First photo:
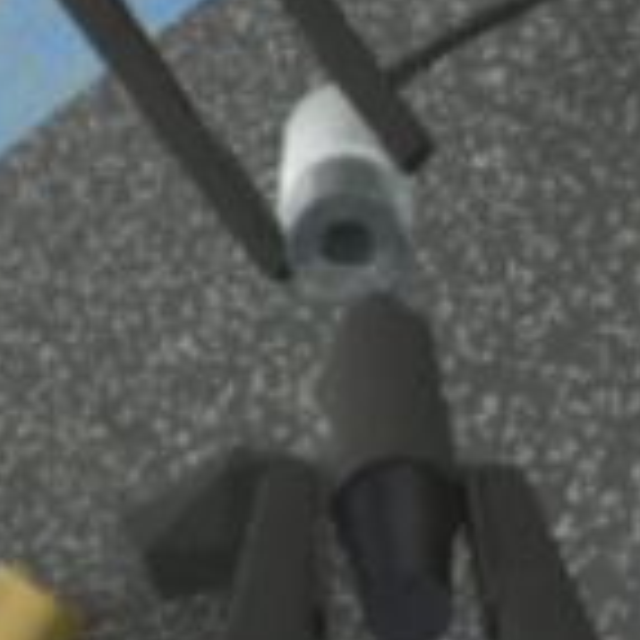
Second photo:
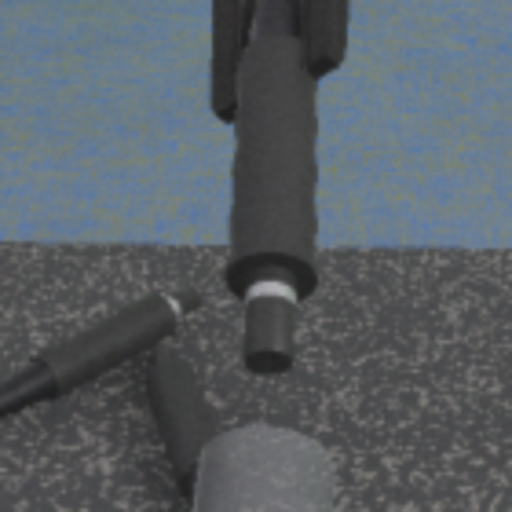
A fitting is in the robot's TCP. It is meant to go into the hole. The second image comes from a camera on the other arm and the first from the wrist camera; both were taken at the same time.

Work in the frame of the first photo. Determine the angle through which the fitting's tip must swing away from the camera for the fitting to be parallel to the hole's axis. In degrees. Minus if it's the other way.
-5
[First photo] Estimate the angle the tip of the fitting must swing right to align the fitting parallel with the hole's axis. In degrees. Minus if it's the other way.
1
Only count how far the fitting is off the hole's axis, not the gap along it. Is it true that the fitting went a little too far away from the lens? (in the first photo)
Yes
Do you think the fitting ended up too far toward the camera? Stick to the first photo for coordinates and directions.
No
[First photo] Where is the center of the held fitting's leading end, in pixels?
(378, 315)
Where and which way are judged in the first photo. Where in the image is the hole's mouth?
(346, 246)
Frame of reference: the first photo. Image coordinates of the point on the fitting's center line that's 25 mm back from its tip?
(385, 391)
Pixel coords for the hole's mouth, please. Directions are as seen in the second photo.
(268, 461)
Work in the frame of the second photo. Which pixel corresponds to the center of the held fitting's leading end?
(268, 362)
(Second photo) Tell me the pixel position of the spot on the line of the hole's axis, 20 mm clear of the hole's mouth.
(282, 325)
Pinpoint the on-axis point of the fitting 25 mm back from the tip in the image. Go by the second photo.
(273, 210)
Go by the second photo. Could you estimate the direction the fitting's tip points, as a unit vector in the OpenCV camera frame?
[-0.05, 0.78, -0.62]
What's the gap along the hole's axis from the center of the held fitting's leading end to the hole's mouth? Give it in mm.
17.1 mm
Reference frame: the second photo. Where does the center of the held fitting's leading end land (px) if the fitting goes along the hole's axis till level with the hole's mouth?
(255, 478)
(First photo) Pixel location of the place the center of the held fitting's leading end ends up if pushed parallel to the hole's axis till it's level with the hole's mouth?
(375, 263)
